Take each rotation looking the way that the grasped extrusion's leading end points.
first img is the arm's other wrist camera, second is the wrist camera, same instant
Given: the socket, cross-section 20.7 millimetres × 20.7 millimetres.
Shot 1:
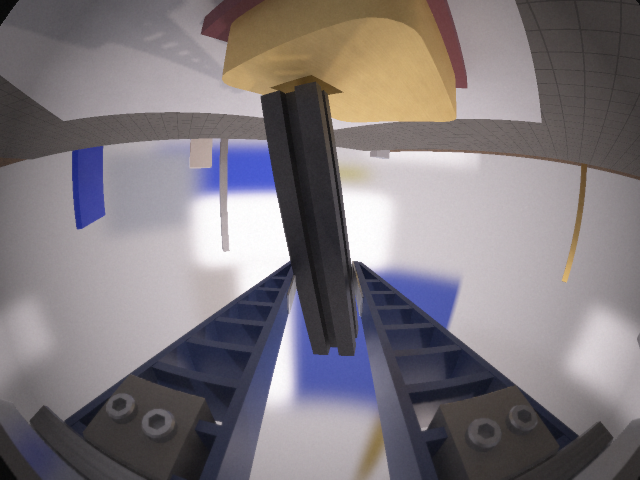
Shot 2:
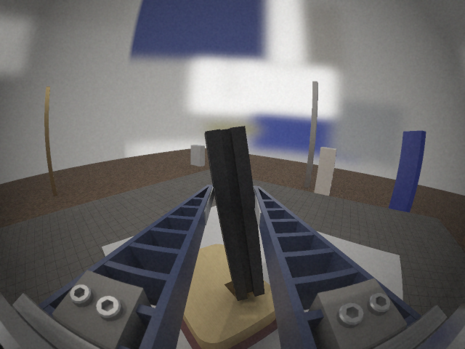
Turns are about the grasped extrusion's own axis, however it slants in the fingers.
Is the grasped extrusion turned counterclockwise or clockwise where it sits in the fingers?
counterclockwise

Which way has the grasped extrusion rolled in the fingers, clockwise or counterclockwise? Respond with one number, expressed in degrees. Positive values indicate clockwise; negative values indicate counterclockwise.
-11
